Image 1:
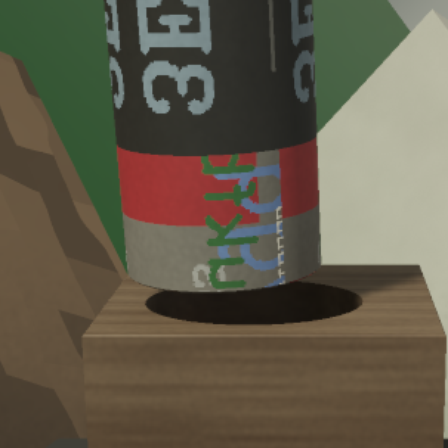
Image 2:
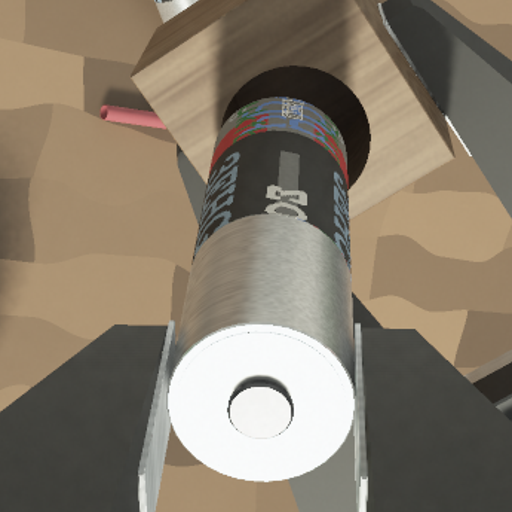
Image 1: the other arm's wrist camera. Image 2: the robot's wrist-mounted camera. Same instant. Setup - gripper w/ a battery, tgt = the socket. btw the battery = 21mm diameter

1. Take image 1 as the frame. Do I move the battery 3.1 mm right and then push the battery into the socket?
Not yet. Tilt the battery's rear end 2 deg right and 4 deg farther from the camera, pivoting on its leading end. Then make that move, and guide it straight in.
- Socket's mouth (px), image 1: (254, 300)
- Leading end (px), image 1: (225, 269)
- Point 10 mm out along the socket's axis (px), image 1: (253, 209)
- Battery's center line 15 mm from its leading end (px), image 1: (216, 130)
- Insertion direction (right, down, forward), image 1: [0.00, 0.96, 0.30]
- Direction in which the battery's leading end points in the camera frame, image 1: [0.03, 0.93, 0.36]
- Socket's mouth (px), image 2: (295, 139)
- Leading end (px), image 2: (279, 159)
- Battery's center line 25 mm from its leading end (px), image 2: (274, 229)
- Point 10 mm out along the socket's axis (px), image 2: (293, 159)
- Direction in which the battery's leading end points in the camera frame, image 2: [0.02, -0.47, 0.88]
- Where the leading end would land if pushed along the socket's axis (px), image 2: (280, 152)
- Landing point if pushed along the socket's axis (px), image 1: (225, 301)
